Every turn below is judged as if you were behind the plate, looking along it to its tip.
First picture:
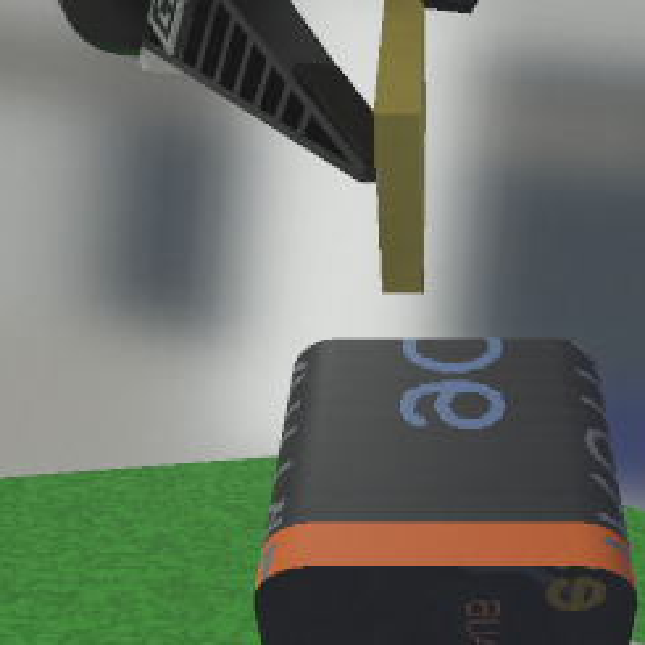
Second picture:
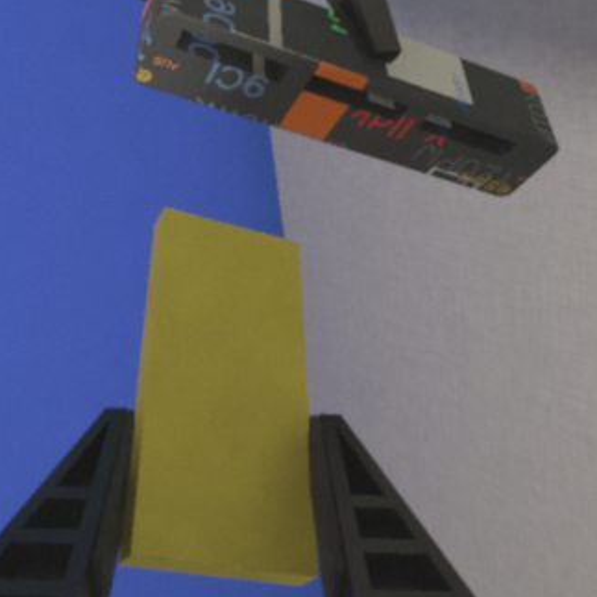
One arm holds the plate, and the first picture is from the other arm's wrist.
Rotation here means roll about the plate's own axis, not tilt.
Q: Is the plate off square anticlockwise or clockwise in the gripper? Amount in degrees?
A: 21° clockwise
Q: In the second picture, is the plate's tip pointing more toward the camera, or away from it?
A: away
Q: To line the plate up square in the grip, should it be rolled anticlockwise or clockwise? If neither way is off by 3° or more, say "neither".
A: anticlockwise
